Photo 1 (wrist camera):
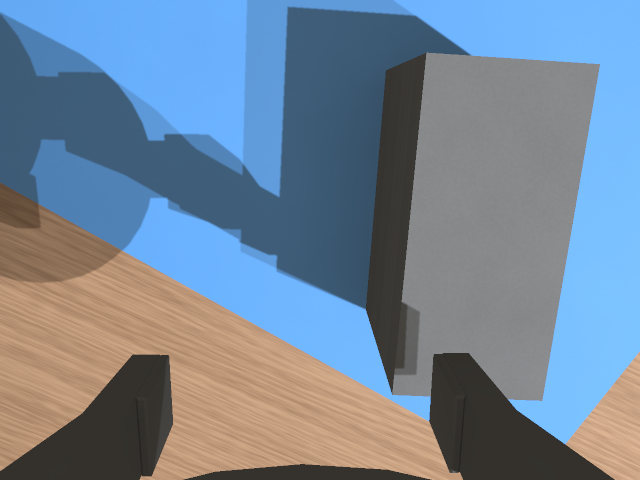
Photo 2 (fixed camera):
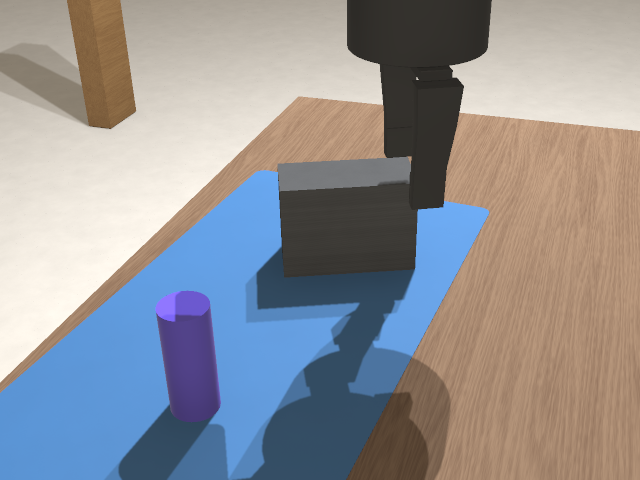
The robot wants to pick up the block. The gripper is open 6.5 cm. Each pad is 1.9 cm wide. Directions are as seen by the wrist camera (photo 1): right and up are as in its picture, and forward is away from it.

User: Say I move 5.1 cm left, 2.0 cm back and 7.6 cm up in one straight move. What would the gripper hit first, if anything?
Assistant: Nothing
